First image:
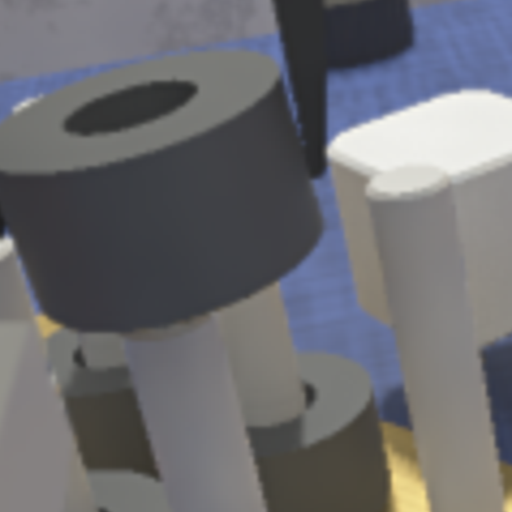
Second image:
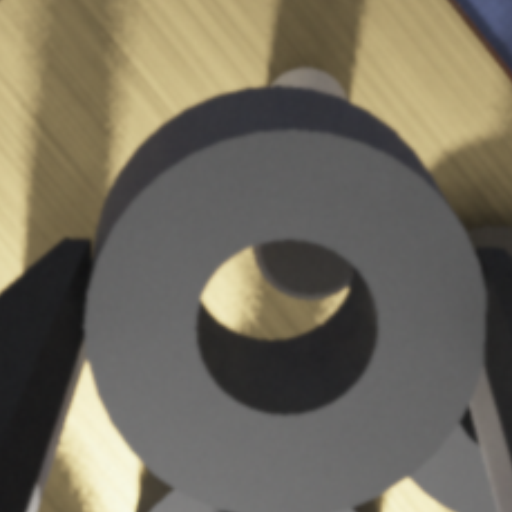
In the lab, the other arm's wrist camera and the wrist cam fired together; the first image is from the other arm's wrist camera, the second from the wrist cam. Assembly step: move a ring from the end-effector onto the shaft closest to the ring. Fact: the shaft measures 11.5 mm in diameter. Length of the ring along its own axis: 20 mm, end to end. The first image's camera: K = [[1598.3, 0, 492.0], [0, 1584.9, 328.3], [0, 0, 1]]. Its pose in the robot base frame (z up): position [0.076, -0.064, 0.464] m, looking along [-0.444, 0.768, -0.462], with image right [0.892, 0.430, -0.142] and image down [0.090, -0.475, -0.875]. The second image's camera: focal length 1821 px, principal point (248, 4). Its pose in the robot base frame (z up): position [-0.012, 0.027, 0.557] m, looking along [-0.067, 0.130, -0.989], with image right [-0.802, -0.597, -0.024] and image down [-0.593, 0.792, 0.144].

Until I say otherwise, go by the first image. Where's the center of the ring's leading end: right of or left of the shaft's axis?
Right
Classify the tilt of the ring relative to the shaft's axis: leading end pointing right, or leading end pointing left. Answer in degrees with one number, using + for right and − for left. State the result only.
4
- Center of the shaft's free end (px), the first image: (165, 312)
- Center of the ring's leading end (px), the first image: (183, 260)
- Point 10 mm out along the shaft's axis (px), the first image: (144, 236)
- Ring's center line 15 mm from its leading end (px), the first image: (142, 143)
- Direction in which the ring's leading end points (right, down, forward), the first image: [0.21, 0.86, 0.46]
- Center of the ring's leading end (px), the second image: (273, 261)
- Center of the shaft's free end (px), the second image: (310, 246)
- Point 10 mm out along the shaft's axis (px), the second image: (311, 276)
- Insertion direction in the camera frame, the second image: [0.02, -0.14, 0.99]
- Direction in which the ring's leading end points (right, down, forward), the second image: [-0.05, -0.15, 0.99]
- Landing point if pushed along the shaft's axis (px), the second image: (274, 243)
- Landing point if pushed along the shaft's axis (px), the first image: (195, 306)
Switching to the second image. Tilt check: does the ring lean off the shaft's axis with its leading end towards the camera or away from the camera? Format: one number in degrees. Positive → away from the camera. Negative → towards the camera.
0
